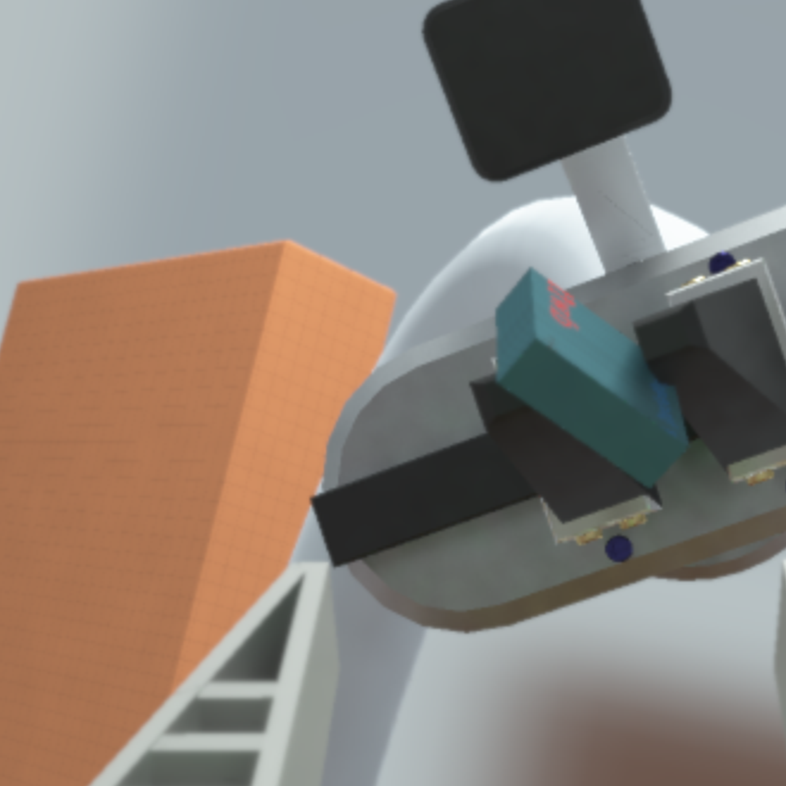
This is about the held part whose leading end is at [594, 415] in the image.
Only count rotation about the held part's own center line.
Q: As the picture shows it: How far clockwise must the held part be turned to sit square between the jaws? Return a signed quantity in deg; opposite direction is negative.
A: +30
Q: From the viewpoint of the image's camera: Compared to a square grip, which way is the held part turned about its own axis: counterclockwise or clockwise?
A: counterclockwise
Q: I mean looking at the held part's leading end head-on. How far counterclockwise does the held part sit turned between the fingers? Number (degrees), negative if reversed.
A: +30
